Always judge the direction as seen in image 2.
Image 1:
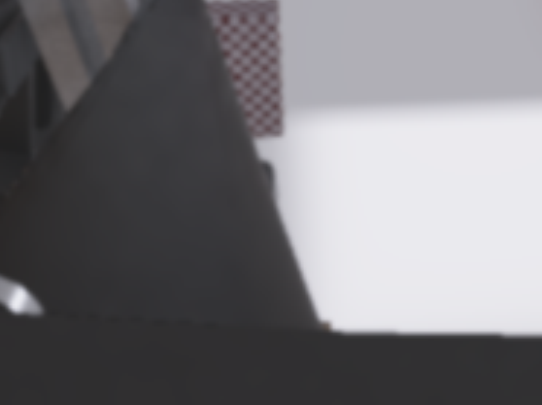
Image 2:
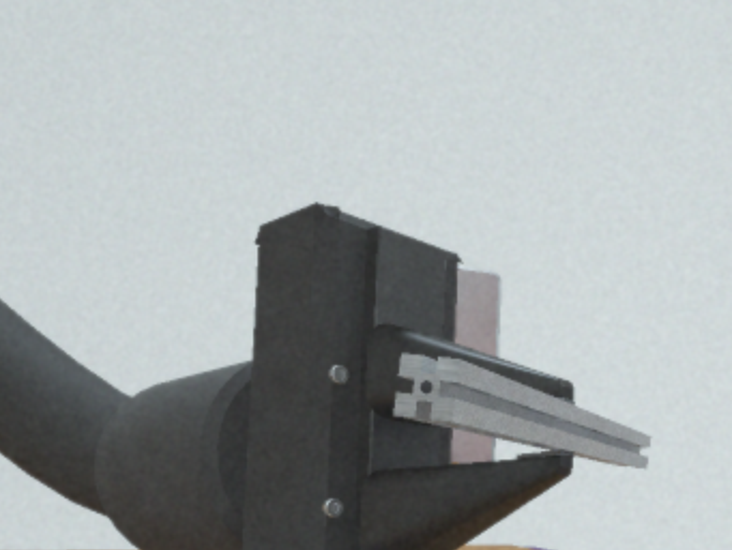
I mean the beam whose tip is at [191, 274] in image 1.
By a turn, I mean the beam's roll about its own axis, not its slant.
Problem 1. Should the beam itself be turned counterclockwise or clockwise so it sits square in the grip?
Counterclockwise
